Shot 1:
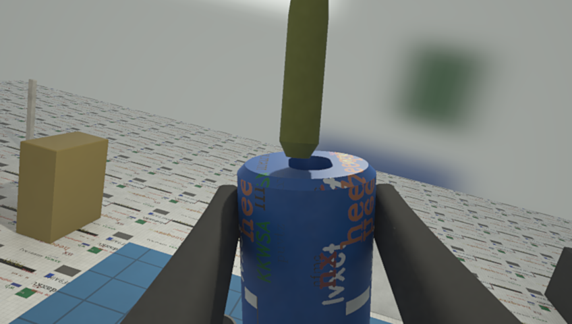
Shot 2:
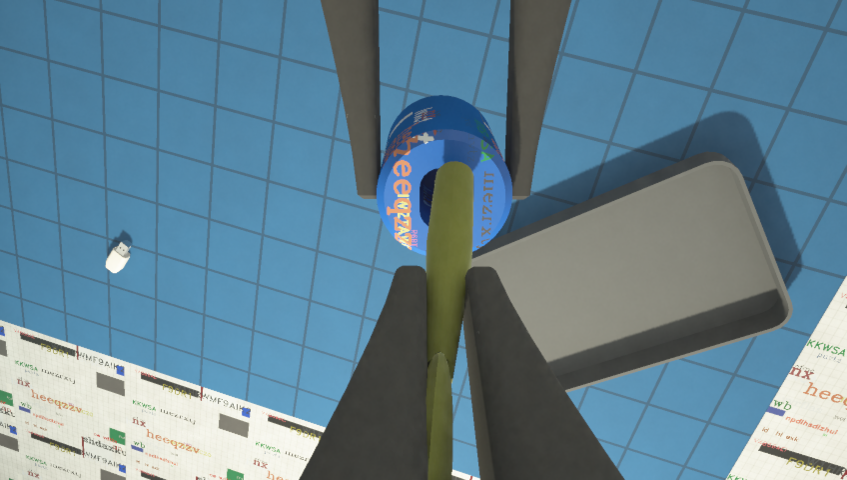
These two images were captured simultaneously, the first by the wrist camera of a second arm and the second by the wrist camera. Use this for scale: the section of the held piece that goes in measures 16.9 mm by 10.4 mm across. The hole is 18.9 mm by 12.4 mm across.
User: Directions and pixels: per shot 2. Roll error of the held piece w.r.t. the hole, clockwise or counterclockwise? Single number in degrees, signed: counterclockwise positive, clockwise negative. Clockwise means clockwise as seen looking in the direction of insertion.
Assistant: -1

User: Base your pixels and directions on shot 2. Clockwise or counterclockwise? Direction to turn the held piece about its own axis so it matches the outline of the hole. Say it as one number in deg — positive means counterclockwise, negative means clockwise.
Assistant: 1

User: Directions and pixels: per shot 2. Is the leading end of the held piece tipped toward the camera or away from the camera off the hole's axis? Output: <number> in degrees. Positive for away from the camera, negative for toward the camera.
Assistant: -8

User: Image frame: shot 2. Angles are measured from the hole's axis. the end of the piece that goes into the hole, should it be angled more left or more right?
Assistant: left

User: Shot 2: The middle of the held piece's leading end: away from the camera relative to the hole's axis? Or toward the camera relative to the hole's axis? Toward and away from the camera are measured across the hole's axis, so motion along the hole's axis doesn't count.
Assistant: Toward

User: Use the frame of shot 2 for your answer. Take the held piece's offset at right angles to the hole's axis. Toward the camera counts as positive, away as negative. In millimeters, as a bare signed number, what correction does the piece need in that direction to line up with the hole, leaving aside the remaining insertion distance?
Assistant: -5.6

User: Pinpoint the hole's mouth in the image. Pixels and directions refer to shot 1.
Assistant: [309, 162]

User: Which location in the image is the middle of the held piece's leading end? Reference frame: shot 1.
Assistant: [297, 156]

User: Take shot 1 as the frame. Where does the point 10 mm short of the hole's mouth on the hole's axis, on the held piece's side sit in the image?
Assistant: [310, 127]

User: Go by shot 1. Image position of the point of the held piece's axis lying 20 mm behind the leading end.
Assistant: [303, 81]

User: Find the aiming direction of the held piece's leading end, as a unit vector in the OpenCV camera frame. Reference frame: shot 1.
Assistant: [-0.07, 0.99, 0.08]

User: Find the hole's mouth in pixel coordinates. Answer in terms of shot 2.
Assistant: [441, 199]

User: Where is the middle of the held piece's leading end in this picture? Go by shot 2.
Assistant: [454, 182]

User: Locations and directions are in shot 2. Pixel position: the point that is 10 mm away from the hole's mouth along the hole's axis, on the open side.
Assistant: [442, 212]

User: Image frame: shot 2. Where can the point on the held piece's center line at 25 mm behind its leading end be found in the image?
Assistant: [451, 230]

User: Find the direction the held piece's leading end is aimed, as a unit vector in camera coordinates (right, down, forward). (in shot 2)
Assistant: [0.08, -0.54, 0.84]

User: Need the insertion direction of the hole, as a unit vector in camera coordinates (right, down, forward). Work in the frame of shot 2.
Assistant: [0.00, -0.41, 0.91]

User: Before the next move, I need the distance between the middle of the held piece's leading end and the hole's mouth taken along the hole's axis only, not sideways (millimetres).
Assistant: 2.9

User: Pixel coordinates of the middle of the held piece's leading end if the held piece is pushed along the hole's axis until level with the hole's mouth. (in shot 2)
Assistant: [454, 179]

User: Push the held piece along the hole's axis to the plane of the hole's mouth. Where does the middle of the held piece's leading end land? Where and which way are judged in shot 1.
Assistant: [297, 167]

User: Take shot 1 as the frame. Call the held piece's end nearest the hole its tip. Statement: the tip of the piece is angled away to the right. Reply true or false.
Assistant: false

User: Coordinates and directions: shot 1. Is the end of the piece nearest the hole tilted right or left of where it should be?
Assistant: left
